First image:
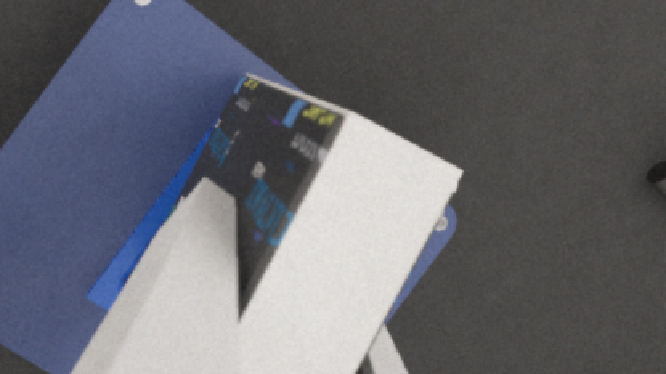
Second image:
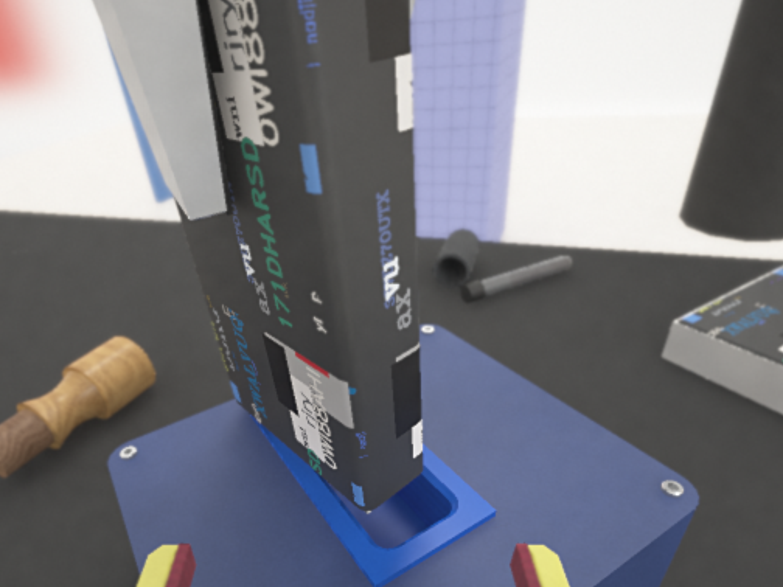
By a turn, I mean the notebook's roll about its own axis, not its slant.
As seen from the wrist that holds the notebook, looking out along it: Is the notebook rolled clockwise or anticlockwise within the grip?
anticlockwise
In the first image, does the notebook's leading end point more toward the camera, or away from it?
away
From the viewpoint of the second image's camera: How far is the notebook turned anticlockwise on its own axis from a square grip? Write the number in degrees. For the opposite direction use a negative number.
+10
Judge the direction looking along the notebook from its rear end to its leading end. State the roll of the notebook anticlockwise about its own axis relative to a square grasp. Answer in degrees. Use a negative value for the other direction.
+10
